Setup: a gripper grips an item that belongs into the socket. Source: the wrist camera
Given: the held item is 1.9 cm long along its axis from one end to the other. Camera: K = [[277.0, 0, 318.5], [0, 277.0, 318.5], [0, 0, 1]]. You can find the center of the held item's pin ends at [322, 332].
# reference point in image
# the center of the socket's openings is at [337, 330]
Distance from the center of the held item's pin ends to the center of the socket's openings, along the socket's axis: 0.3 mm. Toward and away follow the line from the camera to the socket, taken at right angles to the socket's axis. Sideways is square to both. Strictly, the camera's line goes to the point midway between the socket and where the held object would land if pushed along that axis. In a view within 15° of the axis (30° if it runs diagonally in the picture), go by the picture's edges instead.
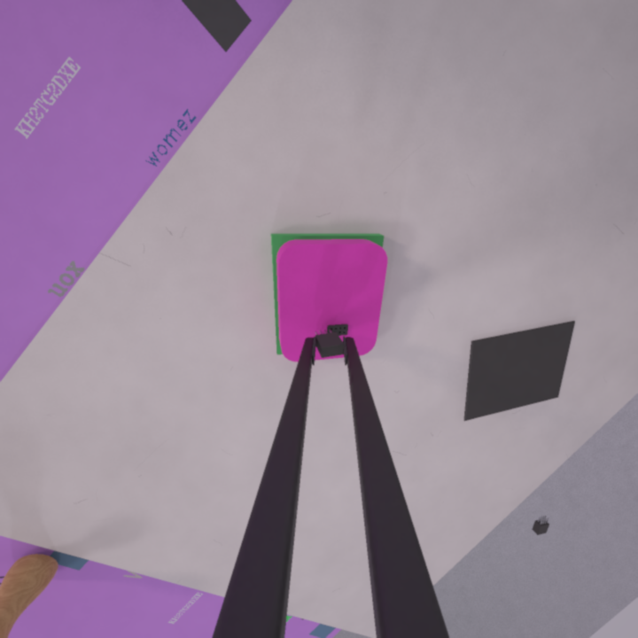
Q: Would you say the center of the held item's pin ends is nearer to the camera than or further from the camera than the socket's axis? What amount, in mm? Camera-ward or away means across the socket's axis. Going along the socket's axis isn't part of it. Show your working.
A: Tip at [322, 332], socket at [337, 330]
Gap along the axis ≈ 0.3 mm
Pushed straight in, it lands at [322, 332]
Its miss has a component of 5.8 px nearer to the camera
Scale that way ≈ 1.57 px/mm
Offset = 5.8 / 1.57 = 3.7 mm
Answer: 3.7 mm nearer
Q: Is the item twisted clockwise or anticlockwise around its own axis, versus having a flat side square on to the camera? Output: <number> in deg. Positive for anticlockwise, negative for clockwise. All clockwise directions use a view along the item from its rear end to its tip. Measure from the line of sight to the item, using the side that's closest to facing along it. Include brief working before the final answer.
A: Across its tip, its midline runs from [314, 333] to [330, 331]
Square to the camera, that would run from [315, 336] to [329, 328]
So it's rolled about 25° clockwise
Answer: -25
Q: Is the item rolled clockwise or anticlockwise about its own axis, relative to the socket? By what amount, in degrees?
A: 3° anticlockwise
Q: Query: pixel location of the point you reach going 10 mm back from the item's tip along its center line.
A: [327, 341]
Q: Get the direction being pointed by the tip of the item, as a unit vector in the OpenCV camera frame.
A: [-0.25, -0.42, 0.87]
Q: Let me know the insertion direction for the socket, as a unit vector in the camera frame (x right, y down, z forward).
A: [-0.21, -0.44, 0.88]
